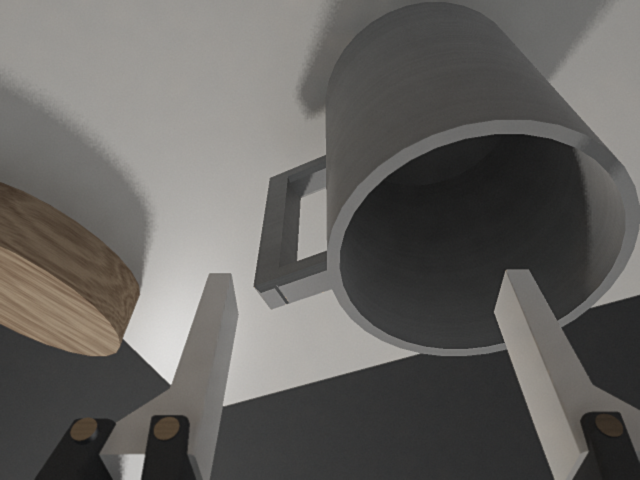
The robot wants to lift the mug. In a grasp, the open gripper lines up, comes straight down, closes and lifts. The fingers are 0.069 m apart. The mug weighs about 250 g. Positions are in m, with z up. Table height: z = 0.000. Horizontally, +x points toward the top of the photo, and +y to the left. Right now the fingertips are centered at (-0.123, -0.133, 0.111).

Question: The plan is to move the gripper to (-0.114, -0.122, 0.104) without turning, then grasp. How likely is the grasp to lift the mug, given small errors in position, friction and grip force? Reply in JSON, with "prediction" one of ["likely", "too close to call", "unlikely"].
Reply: {"prediction": "unlikely"}

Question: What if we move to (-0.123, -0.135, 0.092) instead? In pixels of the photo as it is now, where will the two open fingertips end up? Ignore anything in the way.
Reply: (251, 250) and (490, 247)

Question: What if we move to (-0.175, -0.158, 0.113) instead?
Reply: (328, 417) and (544, 415)

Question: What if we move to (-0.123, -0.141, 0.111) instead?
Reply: (268, 295) and (533, 292)

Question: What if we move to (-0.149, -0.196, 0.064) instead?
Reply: (433, 254) and (624, 252)

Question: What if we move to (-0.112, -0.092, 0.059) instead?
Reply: (129, 159) and (340, 156)

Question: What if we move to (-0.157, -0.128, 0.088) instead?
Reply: (242, 320) and (446, 318)

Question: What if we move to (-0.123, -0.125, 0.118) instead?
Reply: (199, 315) and (474, 312)

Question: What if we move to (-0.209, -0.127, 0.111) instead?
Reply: (243, 461) and (431, 460)
